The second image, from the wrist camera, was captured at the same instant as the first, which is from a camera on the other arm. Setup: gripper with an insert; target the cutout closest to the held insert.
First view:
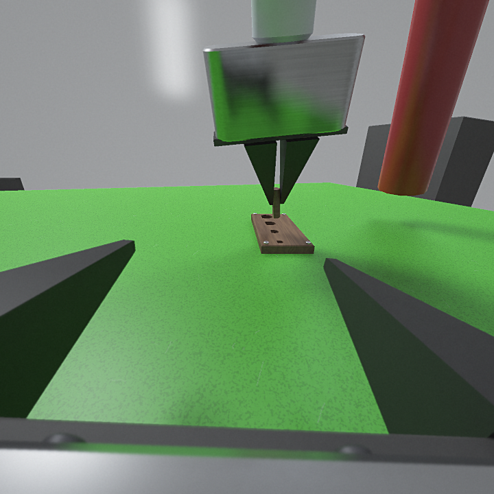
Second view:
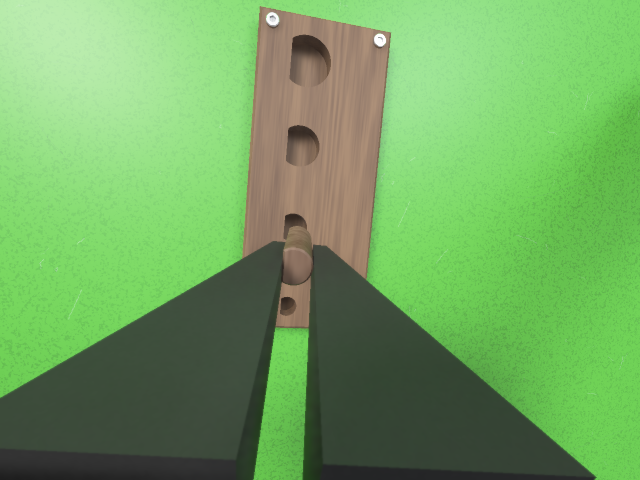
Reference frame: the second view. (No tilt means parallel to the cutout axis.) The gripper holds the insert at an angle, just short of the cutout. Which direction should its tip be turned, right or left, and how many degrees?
Left, 7 degrees
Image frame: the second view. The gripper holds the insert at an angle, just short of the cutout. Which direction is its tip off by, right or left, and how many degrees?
Right, 7 degrees
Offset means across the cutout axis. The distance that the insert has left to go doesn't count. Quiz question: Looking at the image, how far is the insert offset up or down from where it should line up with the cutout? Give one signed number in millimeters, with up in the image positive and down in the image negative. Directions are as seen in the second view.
-3.7 mm
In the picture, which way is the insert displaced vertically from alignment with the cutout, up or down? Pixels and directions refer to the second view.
Down
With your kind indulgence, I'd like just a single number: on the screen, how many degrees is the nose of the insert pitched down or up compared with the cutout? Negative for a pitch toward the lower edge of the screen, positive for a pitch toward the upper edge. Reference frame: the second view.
+7°
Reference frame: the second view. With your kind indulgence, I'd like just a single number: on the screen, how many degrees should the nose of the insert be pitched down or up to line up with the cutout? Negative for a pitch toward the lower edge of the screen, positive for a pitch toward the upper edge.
-7°
